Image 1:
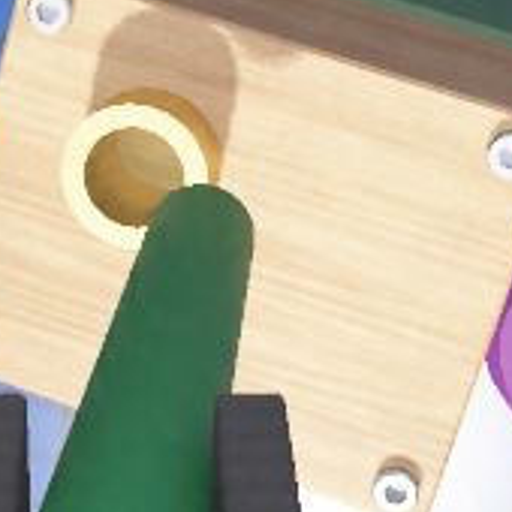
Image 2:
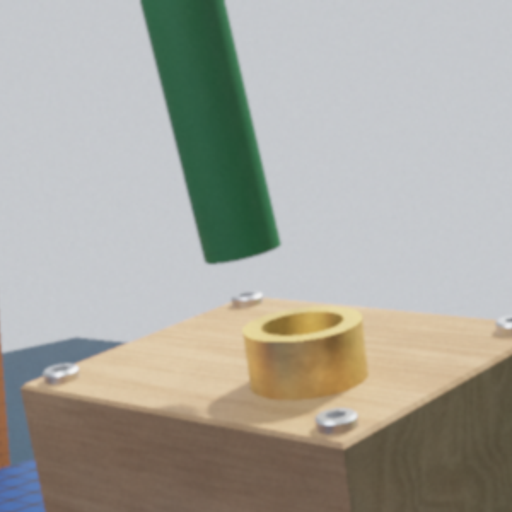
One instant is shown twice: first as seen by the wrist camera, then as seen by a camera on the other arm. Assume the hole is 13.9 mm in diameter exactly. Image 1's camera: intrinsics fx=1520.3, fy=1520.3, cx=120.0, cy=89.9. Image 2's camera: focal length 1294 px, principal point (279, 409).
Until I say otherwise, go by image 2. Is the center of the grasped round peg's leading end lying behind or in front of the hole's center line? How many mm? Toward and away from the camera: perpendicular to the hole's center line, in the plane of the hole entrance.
8.4 mm behind
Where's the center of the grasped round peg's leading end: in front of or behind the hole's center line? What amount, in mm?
8.4 mm behind
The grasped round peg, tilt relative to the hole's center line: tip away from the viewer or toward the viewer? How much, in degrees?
3° toward
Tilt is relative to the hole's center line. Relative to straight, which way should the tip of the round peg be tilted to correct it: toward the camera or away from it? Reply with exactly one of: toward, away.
away
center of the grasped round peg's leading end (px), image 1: (201, 235)
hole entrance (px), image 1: (133, 177)
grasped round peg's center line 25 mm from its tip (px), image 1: (182, 307)
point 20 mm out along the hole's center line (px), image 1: (94, 223)
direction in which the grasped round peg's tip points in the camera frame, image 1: [0.13, -0.22, 0.97]
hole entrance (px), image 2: (302, 323)
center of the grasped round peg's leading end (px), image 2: (242, 253)
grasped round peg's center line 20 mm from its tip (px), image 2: (214, 134)
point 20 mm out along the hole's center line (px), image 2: (287, 203)
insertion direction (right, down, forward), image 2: [0.12, 0.94, 0.33]
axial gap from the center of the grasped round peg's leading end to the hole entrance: 11.1 mm
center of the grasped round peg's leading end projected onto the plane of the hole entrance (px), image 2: (251, 316)
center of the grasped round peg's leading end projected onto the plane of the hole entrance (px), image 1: (217, 209)
